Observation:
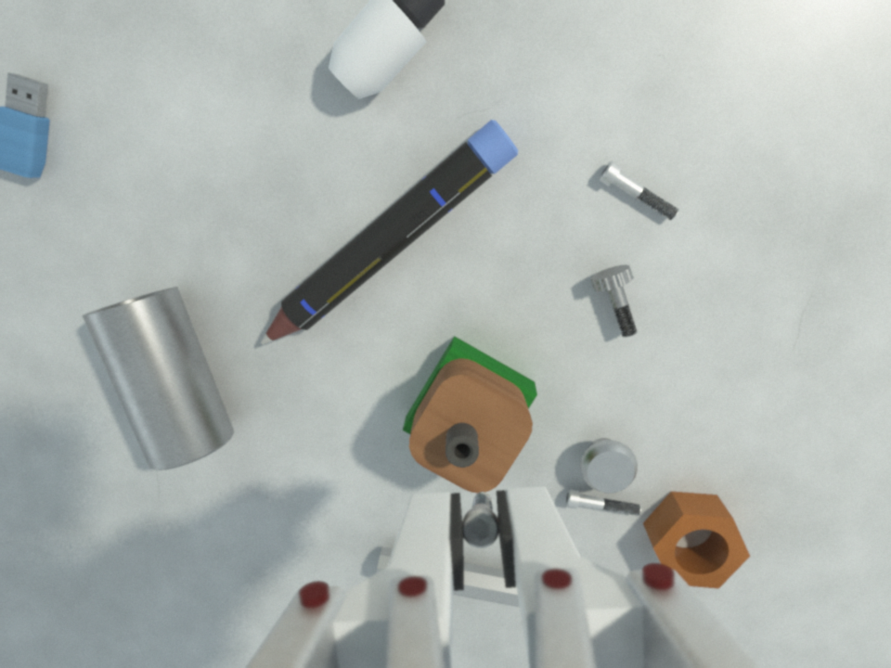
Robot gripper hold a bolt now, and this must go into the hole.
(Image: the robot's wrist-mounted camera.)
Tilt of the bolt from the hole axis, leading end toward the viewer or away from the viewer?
Away

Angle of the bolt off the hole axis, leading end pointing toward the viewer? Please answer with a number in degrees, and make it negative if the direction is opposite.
-16

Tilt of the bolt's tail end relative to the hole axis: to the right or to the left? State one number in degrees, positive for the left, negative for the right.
+3

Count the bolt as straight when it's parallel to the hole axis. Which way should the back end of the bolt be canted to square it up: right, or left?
It should be canted right.

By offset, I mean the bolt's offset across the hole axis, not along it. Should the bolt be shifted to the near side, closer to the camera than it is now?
No

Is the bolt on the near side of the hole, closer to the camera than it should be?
Yes
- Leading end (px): x=482, y=501
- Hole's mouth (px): x=462, y=452
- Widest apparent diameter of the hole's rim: 17 px
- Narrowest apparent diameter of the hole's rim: 16 px
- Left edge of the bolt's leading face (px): x=473, y=501
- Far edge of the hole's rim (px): x=462, y=460
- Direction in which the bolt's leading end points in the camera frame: [0.08, 0.09, 0.99]
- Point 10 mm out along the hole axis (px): x=462, y=465
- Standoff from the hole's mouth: 36 mm
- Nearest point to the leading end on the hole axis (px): x=462, y=507
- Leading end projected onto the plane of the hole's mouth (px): x=478, y=447
